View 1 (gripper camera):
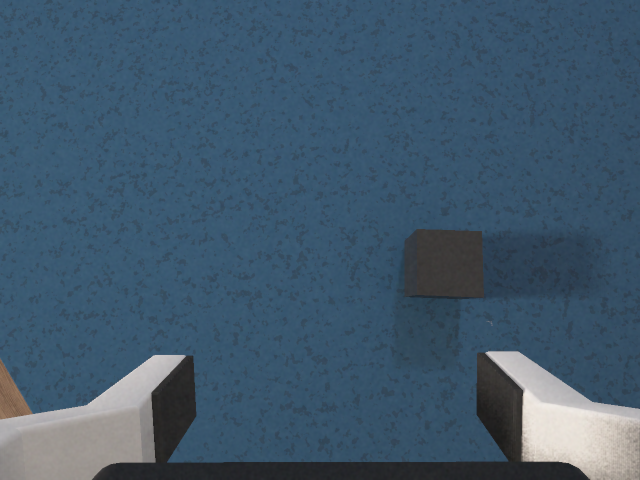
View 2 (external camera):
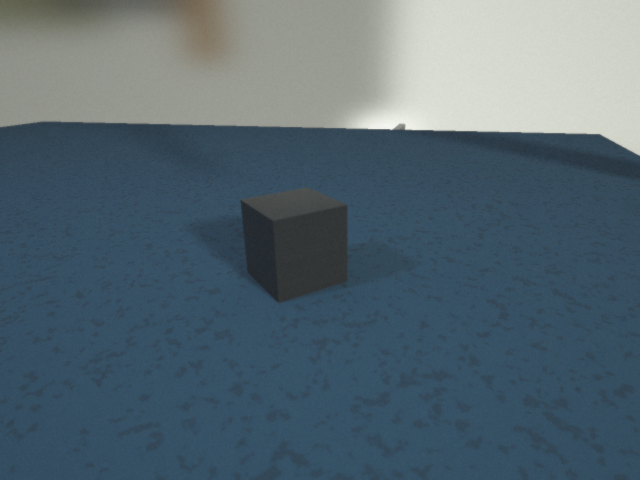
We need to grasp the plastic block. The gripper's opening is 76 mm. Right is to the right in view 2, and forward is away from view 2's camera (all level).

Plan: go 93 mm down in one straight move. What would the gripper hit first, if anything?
Nothing
